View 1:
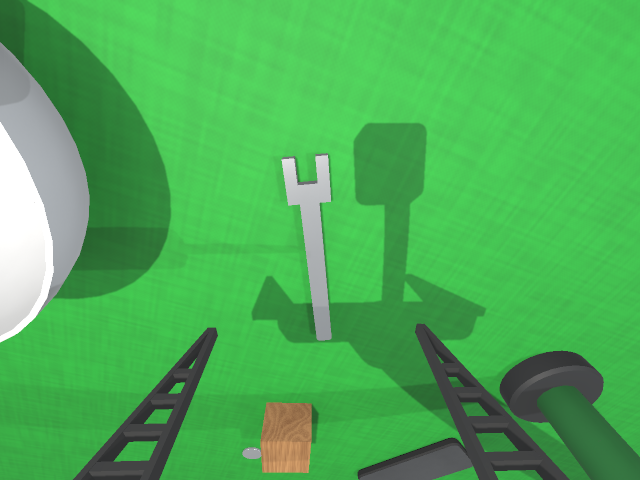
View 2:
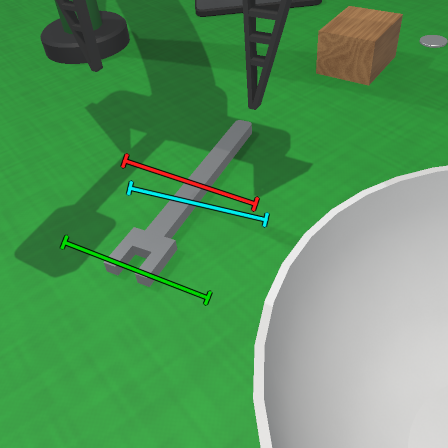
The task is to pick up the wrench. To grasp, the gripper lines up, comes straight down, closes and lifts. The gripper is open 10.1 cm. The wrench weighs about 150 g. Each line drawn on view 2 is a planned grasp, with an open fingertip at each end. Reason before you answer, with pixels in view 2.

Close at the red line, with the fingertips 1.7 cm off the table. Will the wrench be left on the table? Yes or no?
Open fingertips: (124, 160) and (255, 204)
Way in: clear.
Between the pads: nothing. They close 0.9 cm short of it.
Answer: Yes
